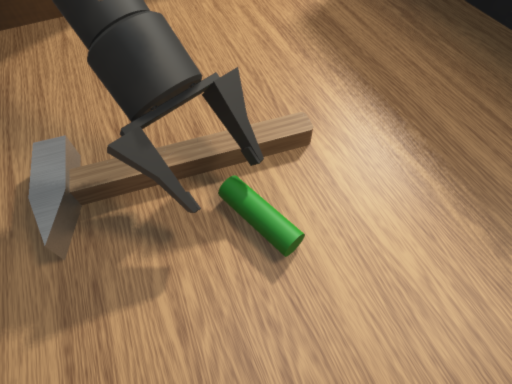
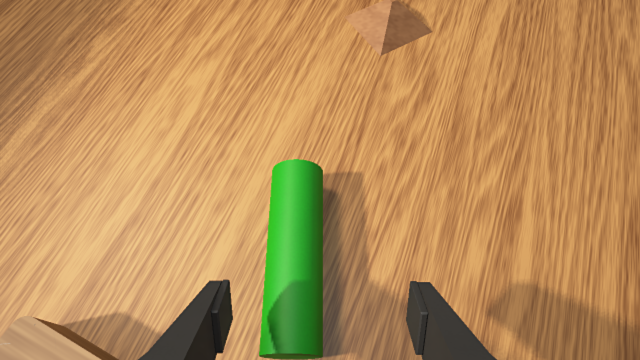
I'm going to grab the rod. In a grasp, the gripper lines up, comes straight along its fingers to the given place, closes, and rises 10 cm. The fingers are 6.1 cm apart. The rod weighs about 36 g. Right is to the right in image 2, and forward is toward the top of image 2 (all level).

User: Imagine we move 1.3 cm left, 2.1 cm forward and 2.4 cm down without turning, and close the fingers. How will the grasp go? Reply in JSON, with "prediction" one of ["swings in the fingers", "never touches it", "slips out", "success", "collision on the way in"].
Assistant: {"prediction": "success"}

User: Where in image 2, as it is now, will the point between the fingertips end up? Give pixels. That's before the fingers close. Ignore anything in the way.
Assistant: [287, 261]

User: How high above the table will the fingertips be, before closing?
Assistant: 1.7 cm
